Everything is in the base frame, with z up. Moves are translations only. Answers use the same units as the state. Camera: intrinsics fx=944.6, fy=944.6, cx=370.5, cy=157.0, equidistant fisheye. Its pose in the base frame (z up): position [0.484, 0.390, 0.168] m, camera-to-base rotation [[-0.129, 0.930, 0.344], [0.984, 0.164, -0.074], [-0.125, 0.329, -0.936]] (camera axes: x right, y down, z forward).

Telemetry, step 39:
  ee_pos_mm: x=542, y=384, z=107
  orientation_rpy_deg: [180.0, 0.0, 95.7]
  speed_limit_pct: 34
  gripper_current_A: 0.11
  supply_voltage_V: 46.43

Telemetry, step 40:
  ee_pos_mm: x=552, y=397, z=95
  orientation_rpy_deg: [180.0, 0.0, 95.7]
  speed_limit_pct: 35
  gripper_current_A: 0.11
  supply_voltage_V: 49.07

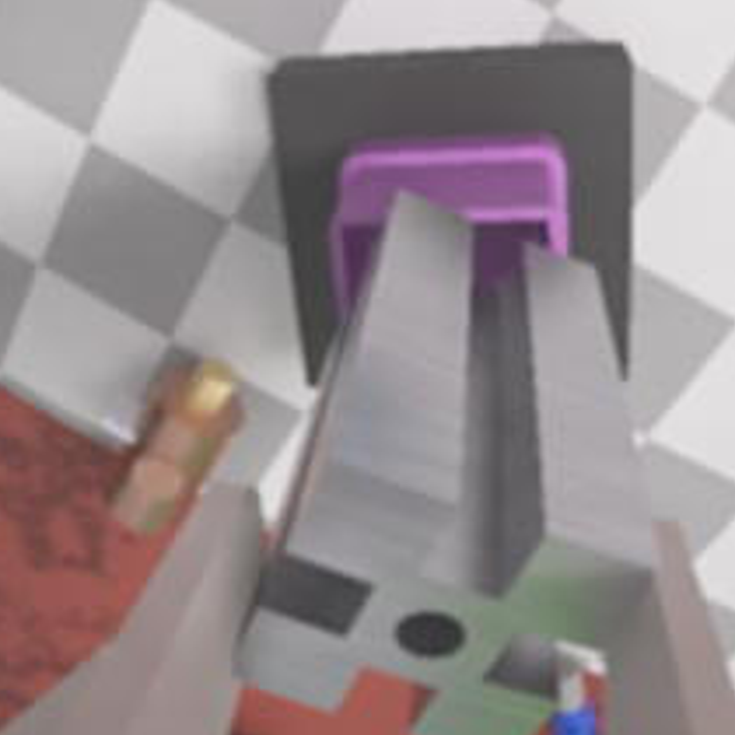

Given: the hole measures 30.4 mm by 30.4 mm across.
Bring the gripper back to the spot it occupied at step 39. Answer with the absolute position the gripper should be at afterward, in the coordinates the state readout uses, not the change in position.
x=542, y=384, z=107

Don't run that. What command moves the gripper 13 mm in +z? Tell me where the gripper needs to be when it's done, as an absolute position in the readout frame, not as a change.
x=552, y=397, z=108

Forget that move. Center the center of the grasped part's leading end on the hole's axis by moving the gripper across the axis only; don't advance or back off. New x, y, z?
x=554, y=396, z=95
